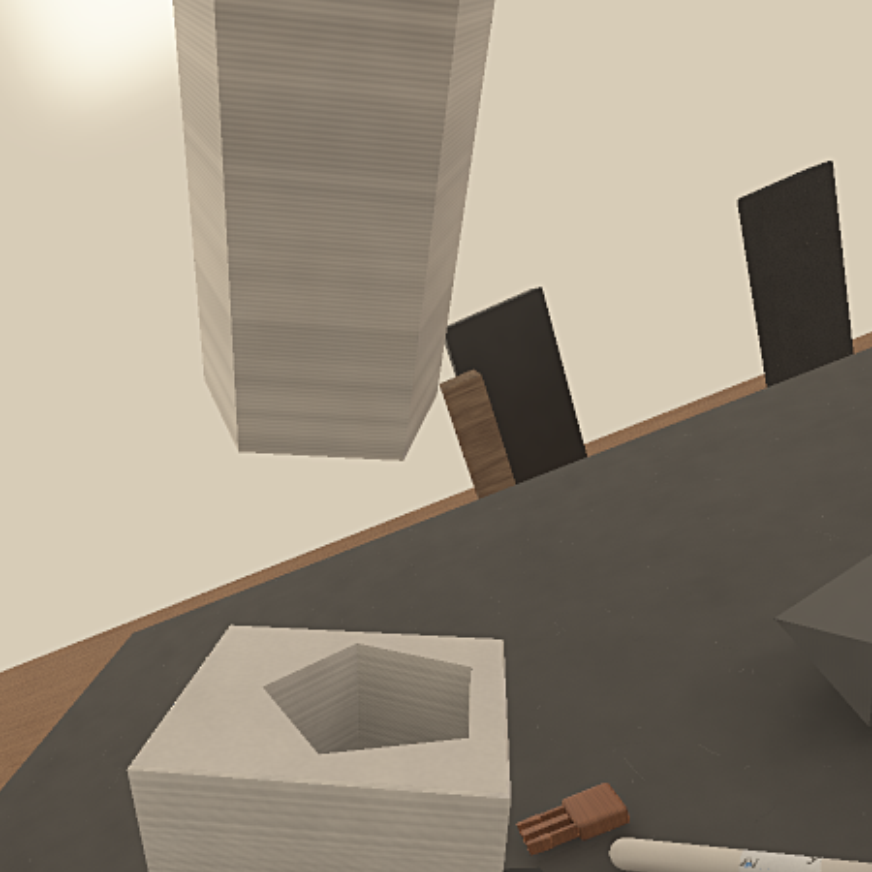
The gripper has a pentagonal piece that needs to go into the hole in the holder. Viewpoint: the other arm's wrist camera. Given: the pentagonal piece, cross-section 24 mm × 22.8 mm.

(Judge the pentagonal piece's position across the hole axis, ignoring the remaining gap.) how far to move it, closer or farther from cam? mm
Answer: closer, 1 mm

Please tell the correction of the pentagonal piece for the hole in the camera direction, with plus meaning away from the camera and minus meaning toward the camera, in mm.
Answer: -1 mm

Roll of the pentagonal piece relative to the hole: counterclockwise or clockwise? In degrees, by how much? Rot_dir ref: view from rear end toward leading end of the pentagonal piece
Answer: 7° clockwise

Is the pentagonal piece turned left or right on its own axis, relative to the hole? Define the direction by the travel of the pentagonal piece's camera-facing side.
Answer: left

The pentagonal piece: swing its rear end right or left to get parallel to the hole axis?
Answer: left

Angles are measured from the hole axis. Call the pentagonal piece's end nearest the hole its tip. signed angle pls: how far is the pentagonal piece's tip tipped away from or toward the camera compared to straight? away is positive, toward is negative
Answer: +17°

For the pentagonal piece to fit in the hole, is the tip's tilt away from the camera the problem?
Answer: Yes
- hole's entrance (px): (375, 693)
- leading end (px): (322, 404)
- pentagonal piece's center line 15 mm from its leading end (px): (327, 234)
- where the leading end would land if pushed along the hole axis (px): (333, 690)
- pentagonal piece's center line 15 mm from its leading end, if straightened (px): (315, 227)
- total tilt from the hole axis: 17°
